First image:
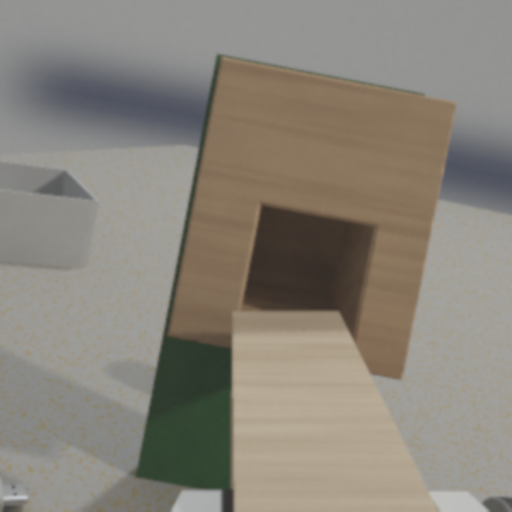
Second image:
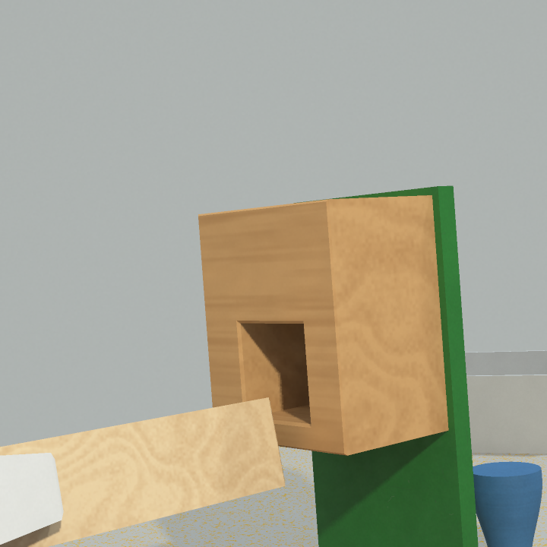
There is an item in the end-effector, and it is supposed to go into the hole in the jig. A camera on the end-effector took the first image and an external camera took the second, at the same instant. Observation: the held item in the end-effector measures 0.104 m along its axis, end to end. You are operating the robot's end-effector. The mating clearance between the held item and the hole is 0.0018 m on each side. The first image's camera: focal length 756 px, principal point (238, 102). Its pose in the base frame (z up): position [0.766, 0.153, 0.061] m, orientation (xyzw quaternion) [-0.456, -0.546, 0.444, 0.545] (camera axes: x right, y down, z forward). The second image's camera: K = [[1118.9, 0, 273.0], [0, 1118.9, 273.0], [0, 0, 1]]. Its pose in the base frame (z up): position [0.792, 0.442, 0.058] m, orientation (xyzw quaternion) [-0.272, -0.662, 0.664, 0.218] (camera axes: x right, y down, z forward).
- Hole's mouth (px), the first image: (306, 273)
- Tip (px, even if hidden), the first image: (284, 362)
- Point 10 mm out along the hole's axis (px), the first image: (311, 282)
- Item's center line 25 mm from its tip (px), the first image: (293, 404)
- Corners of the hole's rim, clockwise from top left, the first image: (261, 205), (374, 227), (352, 340), (239, 319)
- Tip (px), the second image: (252, 444)
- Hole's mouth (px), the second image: (272, 372)
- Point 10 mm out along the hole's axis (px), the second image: (247, 376)
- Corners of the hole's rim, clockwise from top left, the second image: (238, 323), (301, 324), (309, 424), (245, 417)
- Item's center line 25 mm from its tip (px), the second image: (186, 459)
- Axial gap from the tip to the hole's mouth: 8 mm
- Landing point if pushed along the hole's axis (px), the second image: (272, 440)
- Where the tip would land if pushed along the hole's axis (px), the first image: (282, 351)
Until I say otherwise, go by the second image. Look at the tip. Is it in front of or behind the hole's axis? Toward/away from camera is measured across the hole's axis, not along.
Behind
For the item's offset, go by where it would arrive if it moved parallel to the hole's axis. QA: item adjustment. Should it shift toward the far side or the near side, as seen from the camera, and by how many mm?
Near side, 6 mm
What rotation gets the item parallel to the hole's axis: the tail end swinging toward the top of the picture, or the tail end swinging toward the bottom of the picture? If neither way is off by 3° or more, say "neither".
neither
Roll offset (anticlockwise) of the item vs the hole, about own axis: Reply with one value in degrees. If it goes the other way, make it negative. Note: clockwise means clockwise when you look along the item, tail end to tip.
10
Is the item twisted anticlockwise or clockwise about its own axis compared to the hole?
Anticlockwise
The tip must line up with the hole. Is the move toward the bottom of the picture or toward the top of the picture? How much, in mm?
Up, 20 mm
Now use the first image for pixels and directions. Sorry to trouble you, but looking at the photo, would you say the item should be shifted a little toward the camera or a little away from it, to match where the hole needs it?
toward
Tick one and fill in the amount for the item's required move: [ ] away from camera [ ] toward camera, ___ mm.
Toward camera, 18 mm
